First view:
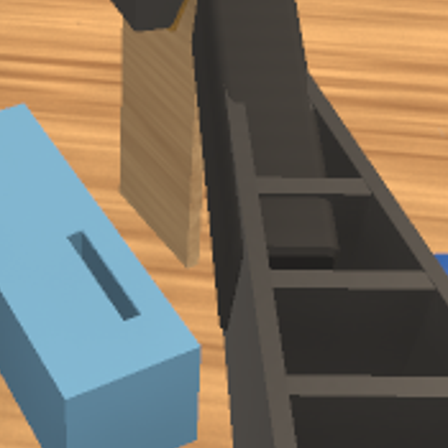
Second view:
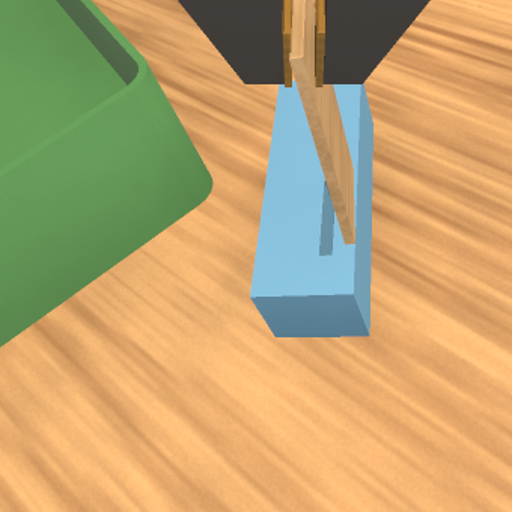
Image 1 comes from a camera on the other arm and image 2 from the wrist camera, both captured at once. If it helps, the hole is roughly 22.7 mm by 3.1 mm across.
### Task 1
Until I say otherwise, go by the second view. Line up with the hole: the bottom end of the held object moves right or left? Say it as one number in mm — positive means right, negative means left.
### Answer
-5.9

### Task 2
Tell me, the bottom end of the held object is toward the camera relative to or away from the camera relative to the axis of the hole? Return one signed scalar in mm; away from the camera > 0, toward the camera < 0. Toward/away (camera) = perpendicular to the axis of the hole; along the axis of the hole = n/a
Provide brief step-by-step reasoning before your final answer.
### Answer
The second view: tip at [349, 204], hole at [327, 215]
The first view: tip at [157, 228], hole at [102, 273]
Let g be the gap along the axis, d the offset away from the second view's camera, and s the offset to the right in the second view
s ≈ 5.9 mm
In the second view it looks 0.6 mm out along the axis: 0.58 g + 0.81 d - 0.02 s = 0.6
In the first view it looks 9.7 mm across the axis (right is positive): -0.71 d + 0.7 s = 9.7
Solving: g = 12.2 mm, d = -7.8 mm
=> -7.8

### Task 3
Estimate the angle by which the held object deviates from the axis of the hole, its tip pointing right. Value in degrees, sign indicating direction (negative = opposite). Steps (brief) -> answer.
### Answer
Tip at [349, 204]
50 mm back along its center line: [305, 41]
If it were straight, that would be at [297, 47]
The difference has a component of 8.9 px right
At about 5.63 px/mm, that's 8.9 / 5.63 = 1.6 mm
Its top leans asin(1.6 / 50) = 2° that way, so its tip points left
=> -2

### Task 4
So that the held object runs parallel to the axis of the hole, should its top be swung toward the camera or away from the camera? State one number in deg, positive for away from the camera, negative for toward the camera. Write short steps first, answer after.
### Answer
Tip at [349, 204]
50 mm back along its center line: [305, 41]
If it were straight, that would be at [297, 47]
The difference has a component of 3.0 px away from the camera
At about 3.65 px/mm, that's 3.0 / 3.65 = 0.8 mm
Its top leans asin(0.8 / 50) = 1° that way, so its tip points toward the camera
=> -1

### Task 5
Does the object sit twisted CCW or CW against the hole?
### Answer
It sits twisted 3° CCW.

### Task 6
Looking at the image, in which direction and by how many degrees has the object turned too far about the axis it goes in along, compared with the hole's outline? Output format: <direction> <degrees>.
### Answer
counterclockwise 3
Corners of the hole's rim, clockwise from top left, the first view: [66, 235], [81, 230], [140, 314], [123, 320]
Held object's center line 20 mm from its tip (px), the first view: [160, 136]
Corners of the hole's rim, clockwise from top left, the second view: [324, 180], [335, 179], [331, 254], [318, 255]
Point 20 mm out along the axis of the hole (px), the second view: [309, 168]
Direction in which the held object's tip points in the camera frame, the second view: [0.24, 0.64, 0.73]
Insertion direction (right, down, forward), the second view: [0.27, 0.62, 0.74]
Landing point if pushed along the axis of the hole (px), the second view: [358, 232]
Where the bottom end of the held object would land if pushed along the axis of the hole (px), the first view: [156, 278]
